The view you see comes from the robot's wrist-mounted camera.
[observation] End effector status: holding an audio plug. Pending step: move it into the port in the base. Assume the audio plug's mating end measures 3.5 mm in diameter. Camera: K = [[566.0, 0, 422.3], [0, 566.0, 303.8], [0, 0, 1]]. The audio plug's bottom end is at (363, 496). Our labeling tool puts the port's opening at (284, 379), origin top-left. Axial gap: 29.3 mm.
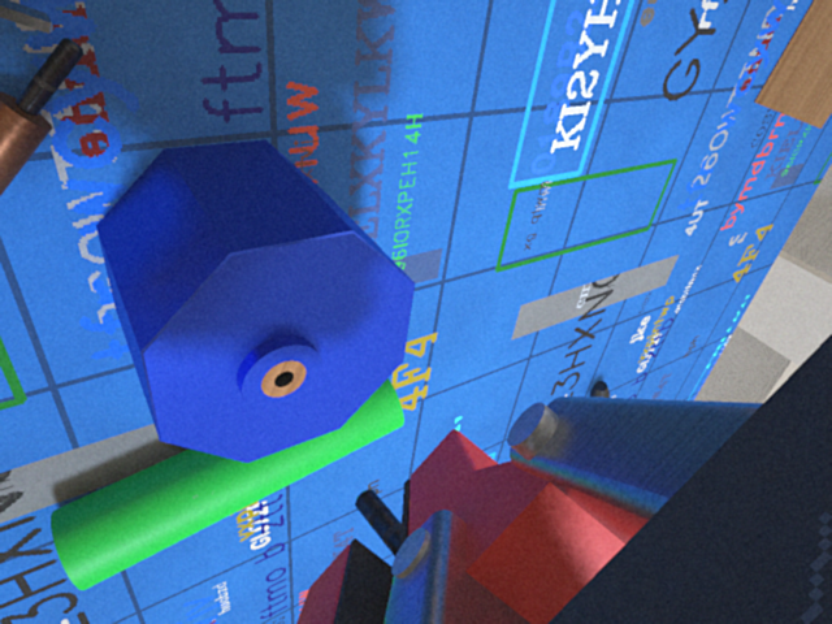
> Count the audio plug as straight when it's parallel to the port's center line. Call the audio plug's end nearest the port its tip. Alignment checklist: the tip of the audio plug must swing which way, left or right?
right
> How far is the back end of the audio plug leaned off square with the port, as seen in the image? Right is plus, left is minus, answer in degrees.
7°
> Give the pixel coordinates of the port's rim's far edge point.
(287, 384)
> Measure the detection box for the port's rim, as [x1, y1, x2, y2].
[274, 371, 293, 387]
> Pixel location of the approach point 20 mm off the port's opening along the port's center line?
(331, 459)
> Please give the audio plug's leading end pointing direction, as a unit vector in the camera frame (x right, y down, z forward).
[-0.61, -0.44, 0.66]
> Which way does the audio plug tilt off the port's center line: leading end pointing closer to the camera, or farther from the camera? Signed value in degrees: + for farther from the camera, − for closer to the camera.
5
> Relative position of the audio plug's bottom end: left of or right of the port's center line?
Right
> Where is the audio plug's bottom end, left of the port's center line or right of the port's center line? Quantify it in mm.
Right, 1 mm
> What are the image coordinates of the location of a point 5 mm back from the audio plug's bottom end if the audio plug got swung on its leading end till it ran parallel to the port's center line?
(379, 523)
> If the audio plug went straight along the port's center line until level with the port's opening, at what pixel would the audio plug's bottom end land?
(288, 372)
